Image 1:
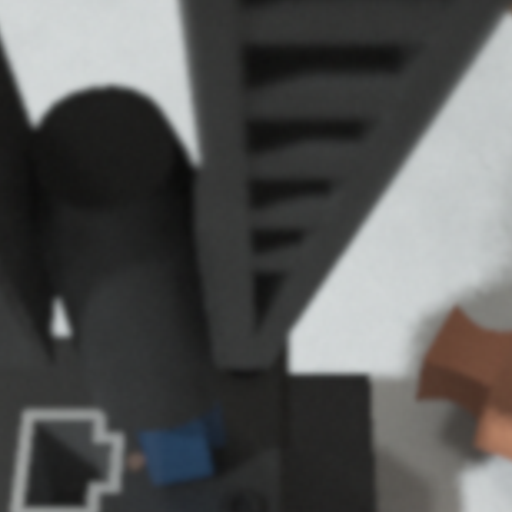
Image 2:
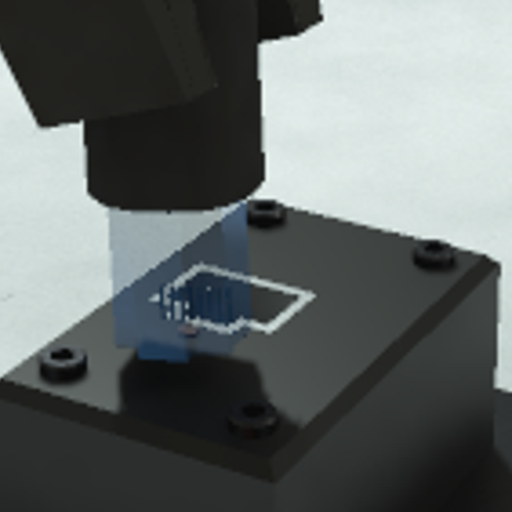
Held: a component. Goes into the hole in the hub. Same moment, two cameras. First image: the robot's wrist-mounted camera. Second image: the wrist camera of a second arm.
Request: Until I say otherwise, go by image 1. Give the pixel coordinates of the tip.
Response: (175, 436)
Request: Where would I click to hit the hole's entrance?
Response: (59, 463)
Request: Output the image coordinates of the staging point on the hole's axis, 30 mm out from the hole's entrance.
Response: (11, 276)
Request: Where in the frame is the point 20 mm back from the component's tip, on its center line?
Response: (149, 333)
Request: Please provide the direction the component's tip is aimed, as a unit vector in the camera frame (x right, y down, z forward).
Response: [0.05, 0.42, 0.91]
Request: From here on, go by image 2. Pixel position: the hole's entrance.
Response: (233, 297)
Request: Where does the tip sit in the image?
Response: (184, 339)
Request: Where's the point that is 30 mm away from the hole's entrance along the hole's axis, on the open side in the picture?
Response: (237, 20)
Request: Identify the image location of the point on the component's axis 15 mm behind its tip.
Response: (176, 189)
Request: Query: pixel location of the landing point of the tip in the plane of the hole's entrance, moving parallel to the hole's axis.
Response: (184, 357)
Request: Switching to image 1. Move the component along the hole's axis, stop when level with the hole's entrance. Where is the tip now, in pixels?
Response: (176, 446)
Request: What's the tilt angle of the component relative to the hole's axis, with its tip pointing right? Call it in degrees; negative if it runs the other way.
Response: 4.2
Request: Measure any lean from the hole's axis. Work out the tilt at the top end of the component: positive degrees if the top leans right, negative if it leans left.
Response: -4.2°
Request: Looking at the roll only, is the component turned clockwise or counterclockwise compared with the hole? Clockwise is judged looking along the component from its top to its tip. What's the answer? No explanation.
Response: Counterclockwise
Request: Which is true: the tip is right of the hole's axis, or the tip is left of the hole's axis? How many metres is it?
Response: 0.013 m right
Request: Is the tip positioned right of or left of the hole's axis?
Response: Right
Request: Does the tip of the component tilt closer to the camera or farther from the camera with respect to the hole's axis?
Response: Farther
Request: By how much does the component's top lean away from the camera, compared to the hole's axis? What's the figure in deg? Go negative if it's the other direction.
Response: -5.2
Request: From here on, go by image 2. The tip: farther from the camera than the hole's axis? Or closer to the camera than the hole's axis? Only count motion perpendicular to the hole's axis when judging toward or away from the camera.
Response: Closer
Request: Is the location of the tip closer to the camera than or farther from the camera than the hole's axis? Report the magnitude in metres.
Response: 0.012 m closer
